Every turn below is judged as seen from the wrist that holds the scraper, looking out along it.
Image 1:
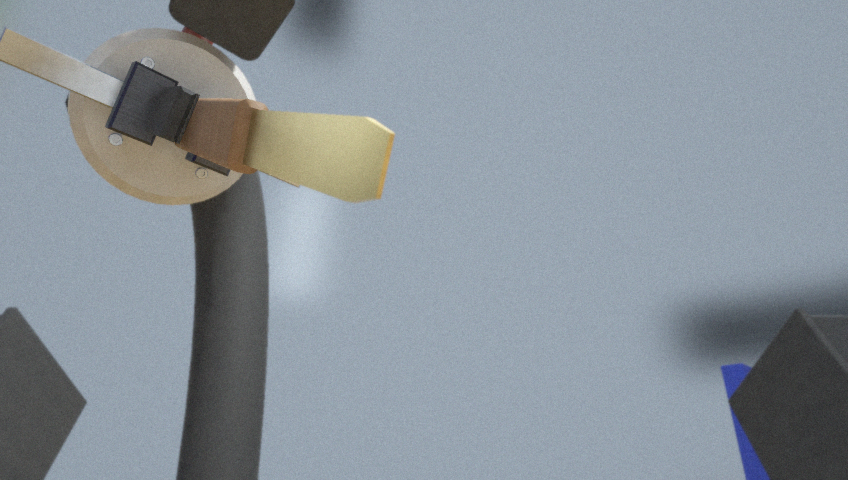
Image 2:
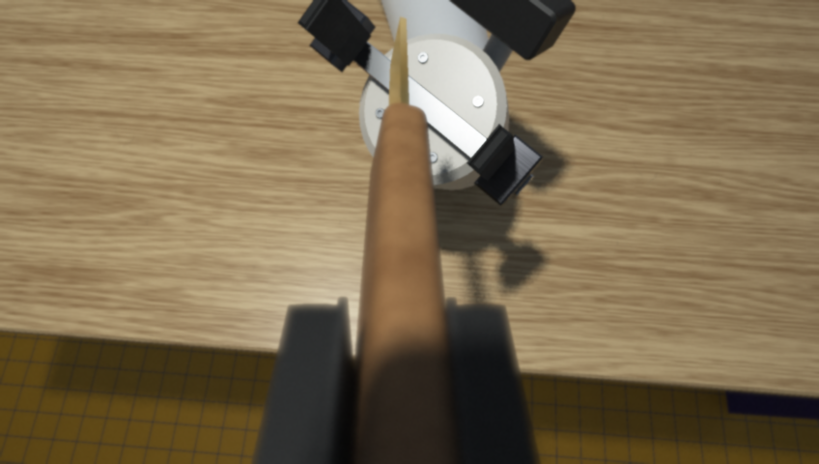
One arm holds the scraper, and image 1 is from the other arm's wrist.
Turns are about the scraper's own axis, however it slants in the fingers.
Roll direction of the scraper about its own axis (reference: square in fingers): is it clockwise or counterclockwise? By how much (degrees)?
clockwise, 12°

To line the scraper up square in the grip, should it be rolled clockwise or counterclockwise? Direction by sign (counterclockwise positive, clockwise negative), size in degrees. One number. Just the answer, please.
12
